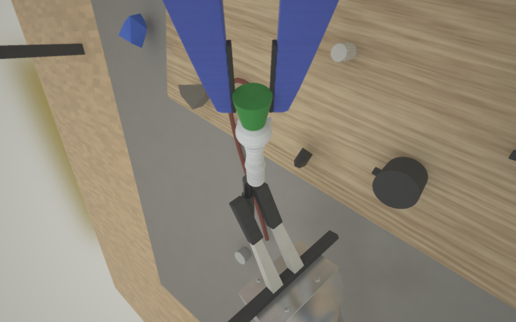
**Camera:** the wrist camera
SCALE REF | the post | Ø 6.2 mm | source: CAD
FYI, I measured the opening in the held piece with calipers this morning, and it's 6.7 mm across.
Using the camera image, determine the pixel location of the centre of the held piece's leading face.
(255, 179)

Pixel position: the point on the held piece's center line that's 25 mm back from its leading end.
(254, 155)

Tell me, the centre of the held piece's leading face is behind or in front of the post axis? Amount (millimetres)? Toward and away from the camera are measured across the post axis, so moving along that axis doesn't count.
in front, 4.1 mm

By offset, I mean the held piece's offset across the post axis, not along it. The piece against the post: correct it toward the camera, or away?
away

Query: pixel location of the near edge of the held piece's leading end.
(256, 187)

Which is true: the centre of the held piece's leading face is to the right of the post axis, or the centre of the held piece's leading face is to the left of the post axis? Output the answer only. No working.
right

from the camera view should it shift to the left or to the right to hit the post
to the left

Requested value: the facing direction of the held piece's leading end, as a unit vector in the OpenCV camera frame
[0.02, 0.56, 0.83]

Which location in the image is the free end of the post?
(247, 178)

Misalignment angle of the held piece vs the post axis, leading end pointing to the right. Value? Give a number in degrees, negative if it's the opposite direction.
+1

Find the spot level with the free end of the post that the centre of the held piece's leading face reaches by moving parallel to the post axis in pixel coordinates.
(255, 184)
